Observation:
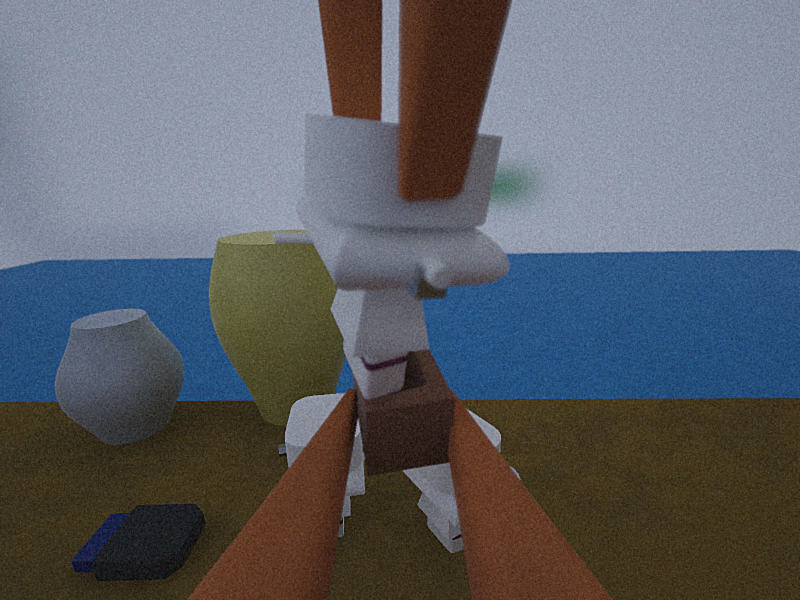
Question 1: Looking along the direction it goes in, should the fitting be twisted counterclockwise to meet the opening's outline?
No.
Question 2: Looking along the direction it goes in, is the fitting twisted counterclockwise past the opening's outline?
Yes.
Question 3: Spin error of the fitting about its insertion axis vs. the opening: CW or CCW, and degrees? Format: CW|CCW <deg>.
CCW 9
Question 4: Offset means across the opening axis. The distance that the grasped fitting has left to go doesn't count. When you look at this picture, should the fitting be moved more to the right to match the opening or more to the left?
right
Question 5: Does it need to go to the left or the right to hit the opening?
right
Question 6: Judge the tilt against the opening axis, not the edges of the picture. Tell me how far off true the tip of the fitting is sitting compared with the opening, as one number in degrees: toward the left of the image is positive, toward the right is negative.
5°
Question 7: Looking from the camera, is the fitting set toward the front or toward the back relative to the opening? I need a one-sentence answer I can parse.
It is set toward the front.
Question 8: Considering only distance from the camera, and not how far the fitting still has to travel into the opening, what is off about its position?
It is too close to the camera
